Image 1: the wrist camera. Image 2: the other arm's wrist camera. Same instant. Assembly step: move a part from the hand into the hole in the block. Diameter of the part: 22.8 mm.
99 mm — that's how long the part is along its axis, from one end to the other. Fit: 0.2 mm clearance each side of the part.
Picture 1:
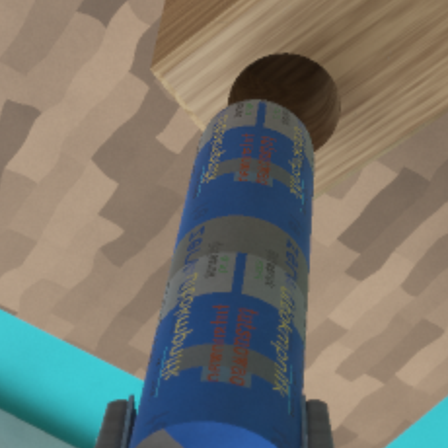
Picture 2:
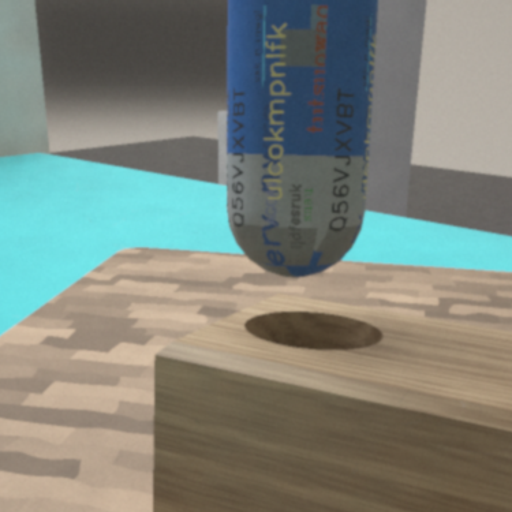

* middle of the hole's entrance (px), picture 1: (284, 108)
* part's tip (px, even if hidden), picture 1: (259, 134)
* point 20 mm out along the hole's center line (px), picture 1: (284, 154)
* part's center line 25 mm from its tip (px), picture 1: (250, 197)
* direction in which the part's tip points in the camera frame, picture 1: [0.05, -0.67, 0.74]
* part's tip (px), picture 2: (293, 275)
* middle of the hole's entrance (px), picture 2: (313, 329)
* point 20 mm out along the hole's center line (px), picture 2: (323, 207)
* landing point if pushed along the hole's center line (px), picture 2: (289, 322)
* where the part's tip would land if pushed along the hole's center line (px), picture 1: (259, 116)
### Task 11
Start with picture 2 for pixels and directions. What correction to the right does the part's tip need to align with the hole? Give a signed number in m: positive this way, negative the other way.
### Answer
0.004
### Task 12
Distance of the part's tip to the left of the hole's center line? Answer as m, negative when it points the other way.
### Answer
0.004
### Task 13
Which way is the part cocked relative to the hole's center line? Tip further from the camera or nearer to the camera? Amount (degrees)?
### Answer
nearer, 2.2°
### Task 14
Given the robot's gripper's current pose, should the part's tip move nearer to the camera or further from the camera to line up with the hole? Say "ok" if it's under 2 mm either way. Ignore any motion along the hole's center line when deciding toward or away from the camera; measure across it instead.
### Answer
nearer
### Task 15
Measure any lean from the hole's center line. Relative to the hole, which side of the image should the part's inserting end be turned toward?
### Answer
Left
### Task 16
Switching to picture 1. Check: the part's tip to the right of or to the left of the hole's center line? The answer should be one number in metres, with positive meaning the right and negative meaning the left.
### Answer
-0.005
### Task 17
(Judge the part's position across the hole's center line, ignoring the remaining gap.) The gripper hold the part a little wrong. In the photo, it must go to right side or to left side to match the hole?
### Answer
Right side
